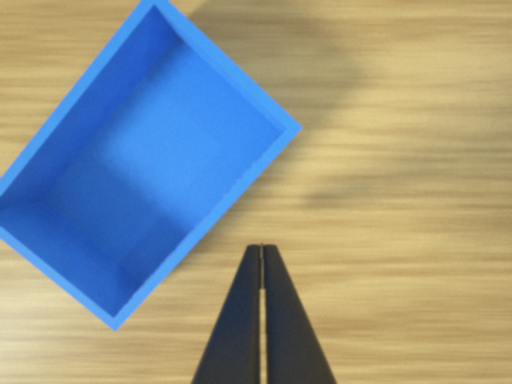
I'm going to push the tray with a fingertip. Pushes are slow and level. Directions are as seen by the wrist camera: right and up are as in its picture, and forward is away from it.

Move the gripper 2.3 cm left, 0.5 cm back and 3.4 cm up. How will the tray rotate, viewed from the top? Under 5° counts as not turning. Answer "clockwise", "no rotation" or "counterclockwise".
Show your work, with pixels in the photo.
The push goes from (261, 248) to (203, 165).
In the photo, it goes mostly up.
The center of mass is at (152, 168). Projected to the push's height, it's at (143, 170).
The push's line passes right of the center of mass.
Pushing up, right of the center of mass, turns it counterclockwise.
Answer: counterclockwise

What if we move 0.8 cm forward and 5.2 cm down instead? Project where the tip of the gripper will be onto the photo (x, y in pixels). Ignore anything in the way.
(261, 364)

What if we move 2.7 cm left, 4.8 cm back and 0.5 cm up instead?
(164, 263)

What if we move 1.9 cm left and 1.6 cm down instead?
(215, 286)

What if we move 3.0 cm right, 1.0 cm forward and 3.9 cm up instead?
(328, 156)
